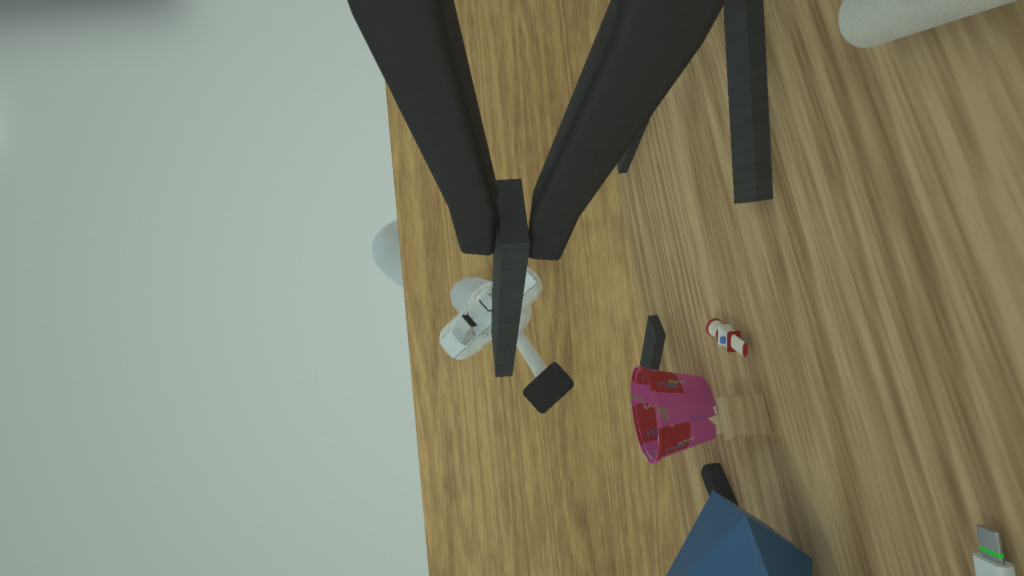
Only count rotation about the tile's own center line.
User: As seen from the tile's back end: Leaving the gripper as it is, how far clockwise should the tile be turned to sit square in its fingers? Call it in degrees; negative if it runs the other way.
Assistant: 9.5
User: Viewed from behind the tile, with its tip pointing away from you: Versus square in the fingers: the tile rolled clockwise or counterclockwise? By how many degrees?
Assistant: Counterclockwise, 9.5°
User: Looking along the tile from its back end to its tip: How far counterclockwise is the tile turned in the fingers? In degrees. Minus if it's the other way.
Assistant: 9.5
